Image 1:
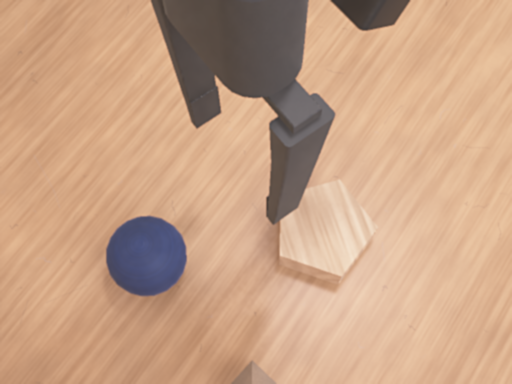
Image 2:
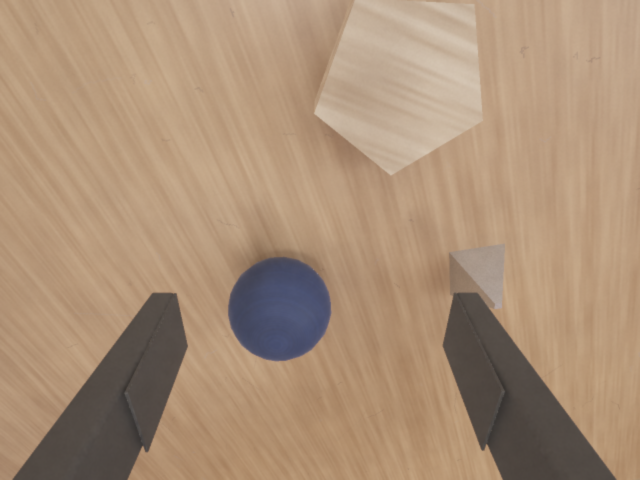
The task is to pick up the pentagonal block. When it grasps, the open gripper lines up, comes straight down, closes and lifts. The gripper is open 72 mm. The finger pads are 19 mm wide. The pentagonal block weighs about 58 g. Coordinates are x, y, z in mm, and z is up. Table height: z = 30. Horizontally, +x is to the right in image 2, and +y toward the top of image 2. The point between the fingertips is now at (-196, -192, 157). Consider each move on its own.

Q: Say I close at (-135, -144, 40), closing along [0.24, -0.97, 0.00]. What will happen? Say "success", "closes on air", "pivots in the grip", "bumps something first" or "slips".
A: success

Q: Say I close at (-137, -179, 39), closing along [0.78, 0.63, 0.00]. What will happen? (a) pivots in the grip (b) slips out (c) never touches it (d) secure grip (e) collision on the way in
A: d

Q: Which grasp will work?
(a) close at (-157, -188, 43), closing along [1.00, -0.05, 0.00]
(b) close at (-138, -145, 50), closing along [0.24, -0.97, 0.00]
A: (b)

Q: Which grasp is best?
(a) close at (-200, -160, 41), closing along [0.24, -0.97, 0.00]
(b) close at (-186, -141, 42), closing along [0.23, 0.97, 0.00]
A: (b)

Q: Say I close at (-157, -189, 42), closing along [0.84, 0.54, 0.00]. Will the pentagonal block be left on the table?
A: Yes.

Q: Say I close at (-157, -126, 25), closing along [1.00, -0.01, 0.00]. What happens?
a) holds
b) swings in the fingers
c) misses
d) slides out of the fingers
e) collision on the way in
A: e

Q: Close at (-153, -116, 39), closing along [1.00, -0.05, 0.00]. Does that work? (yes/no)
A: yes
